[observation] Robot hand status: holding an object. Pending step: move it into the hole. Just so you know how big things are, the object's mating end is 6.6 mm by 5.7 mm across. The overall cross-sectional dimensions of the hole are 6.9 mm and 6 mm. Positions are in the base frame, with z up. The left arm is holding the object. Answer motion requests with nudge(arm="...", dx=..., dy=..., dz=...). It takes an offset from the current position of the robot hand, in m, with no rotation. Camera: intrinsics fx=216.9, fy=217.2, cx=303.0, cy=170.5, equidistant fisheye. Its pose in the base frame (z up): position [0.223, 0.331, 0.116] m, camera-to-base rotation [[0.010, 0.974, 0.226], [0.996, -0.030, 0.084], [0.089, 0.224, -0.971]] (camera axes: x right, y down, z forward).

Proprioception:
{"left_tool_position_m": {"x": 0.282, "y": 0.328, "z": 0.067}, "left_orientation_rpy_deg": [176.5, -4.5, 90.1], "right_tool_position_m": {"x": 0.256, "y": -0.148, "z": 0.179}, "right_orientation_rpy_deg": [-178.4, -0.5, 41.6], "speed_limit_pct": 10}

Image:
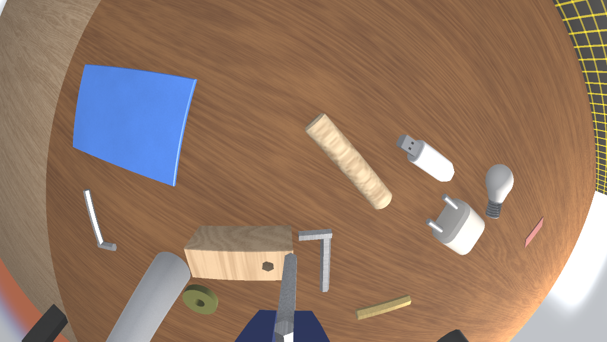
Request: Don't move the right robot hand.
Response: nudge(arm="right", dx=0.000, dy=0.000, dz=0.000)
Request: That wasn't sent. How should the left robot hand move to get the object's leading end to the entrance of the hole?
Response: nudge(arm="left", dx=0.005, dy=-0.012, dz=0.000)
